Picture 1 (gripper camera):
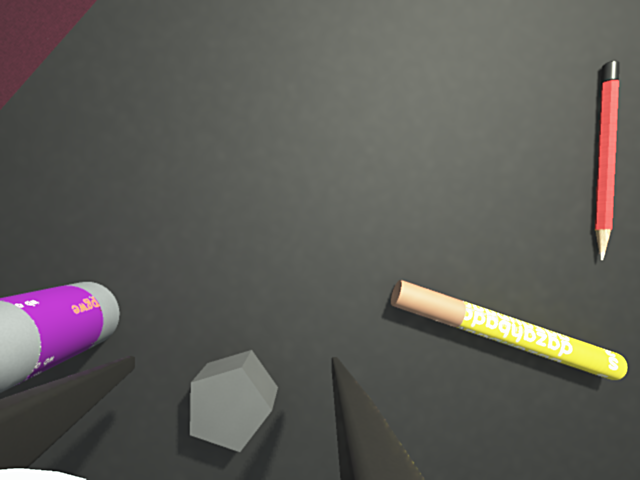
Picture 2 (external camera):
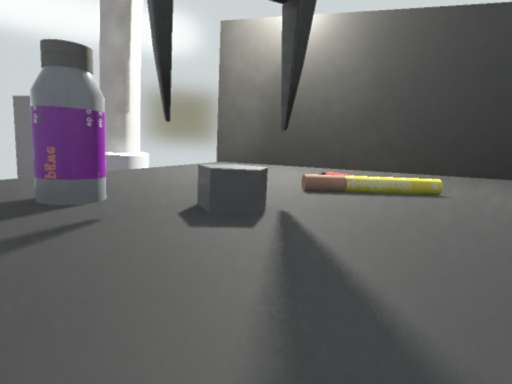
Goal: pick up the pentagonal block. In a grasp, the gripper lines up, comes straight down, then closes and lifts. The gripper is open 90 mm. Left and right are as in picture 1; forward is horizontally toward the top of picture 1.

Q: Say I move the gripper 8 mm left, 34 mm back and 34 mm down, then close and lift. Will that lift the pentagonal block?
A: Yes.

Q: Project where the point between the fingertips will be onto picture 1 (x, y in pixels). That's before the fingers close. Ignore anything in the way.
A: (235, 398)
